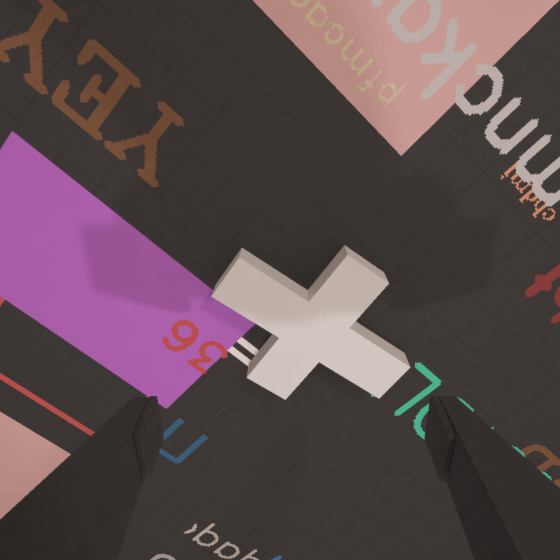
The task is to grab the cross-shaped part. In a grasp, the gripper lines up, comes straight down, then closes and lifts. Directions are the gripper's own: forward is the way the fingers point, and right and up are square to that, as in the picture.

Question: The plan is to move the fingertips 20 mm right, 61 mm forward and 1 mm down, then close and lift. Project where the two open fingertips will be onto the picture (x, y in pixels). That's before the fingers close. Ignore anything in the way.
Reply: (242, 322) and (434, 321)

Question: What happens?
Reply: It's held firmly, and lifts cleanly.
